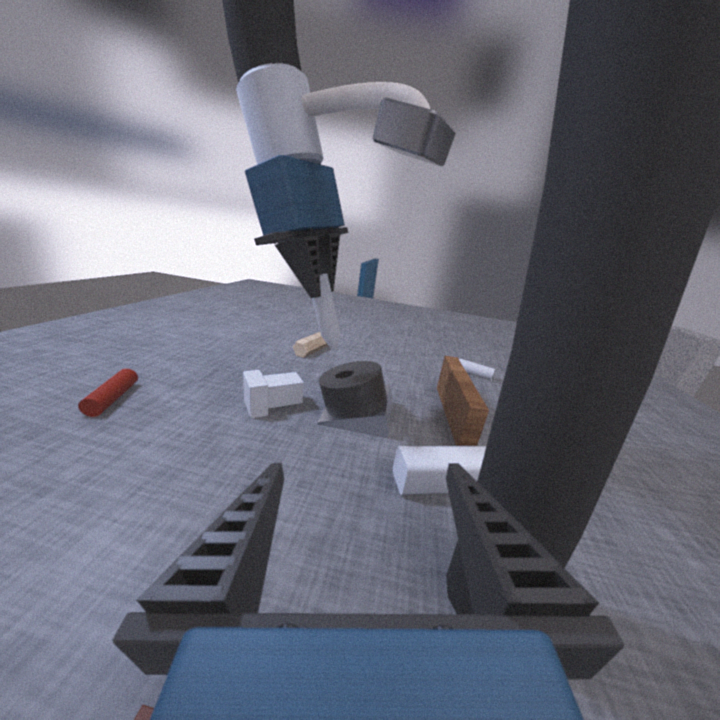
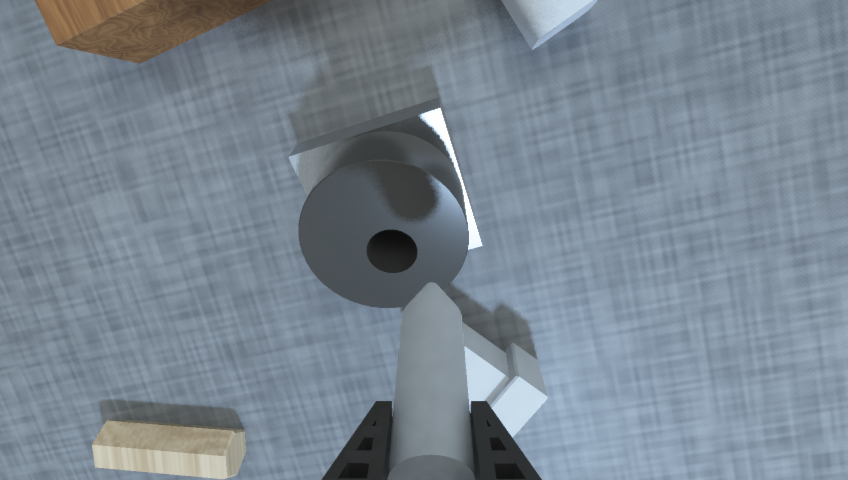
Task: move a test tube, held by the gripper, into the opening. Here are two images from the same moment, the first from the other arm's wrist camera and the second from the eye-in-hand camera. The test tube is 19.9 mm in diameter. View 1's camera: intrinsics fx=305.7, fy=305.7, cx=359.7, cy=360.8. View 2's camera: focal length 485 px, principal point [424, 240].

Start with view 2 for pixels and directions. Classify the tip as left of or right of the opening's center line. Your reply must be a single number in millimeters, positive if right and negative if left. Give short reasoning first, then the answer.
Tip at [431, 287], opening at [391, 251]
Gap along the axis ≈ 35.8 mm
Pushed straight in, it lands at [431, 238]
Its miss has a component of 38.5 px right
Scale that way ≈ 2.35 px/mm
Offset = 38.5 / 2.35 = 16.4 mm
Answer: +16.4
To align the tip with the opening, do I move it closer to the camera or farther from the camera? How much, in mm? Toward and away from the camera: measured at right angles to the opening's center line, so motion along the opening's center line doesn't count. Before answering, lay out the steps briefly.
View 2: tip at [431, 287], opening at [391, 251]
View 1: tip at [334, 349], opening at [344, 374]
Let g be the gap along the axis, d the offset away from view 2's camera, and s the offset to the right in view 2
s ≈ 16.4 mm
In view 2 it looks 11.0 mm out along the axis: 0.52 g + 0.85 d - 0.06 s = 11.0
In view 1 it looks 26.9 mm out along the axis: 0.93 g + 0.23 d - 0.29 s = 26.9
Solving: g = 36.0 mm, d = -7.9 mm
Answer: farther, 7.9 mm
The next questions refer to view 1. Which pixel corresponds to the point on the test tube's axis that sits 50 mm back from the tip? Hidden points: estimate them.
[323, 302]
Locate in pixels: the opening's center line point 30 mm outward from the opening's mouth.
[338, 349]
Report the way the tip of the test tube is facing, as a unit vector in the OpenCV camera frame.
[0.20, 0.92, 0.33]
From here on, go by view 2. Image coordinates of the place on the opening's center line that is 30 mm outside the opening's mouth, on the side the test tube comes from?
[386, 293]
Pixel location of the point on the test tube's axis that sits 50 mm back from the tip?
[431, 396]
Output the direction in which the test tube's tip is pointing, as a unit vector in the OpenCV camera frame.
[0.01, -0.50, 0.87]
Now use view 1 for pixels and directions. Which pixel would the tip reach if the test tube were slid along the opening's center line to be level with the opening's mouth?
[342, 381]
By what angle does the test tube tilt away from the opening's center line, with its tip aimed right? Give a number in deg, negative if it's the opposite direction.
0
